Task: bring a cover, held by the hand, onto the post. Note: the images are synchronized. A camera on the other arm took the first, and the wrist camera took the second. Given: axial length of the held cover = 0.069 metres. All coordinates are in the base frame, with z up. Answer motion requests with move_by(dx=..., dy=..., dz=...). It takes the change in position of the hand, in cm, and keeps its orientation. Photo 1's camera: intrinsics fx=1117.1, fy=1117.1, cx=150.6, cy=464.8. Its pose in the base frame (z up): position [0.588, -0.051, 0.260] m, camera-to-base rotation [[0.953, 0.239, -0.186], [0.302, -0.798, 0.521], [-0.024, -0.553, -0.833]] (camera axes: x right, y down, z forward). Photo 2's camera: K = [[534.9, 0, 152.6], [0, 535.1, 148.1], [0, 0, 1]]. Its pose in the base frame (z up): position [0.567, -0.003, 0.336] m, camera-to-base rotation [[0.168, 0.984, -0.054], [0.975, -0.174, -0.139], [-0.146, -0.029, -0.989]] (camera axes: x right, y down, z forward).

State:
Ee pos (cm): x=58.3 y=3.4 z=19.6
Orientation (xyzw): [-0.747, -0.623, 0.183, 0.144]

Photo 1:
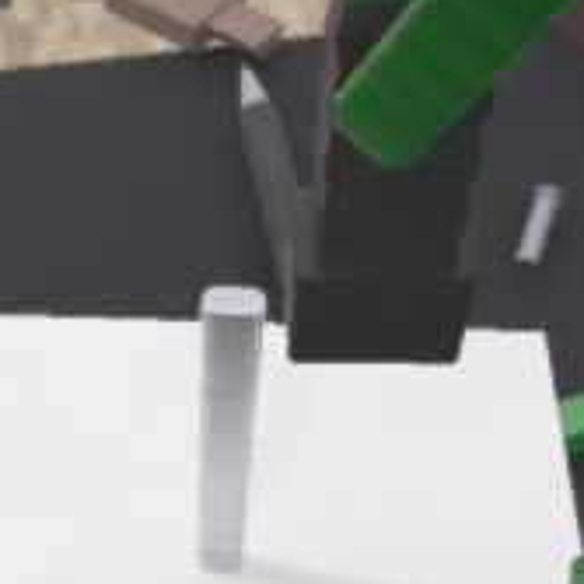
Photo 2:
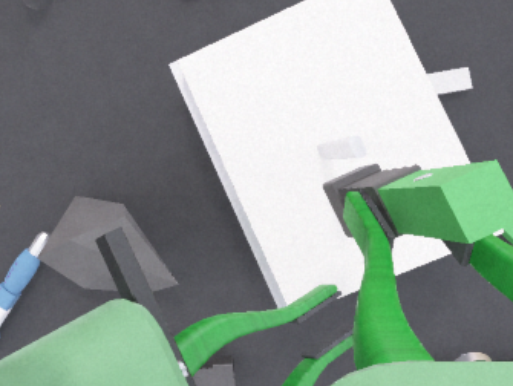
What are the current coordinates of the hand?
x=58.3 y=3.4 z=19.6

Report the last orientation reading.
[-0.747, -0.623, 0.183, 0.144]

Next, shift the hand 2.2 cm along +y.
move_by(dx=0.0, dy=2.2, dz=0.0)
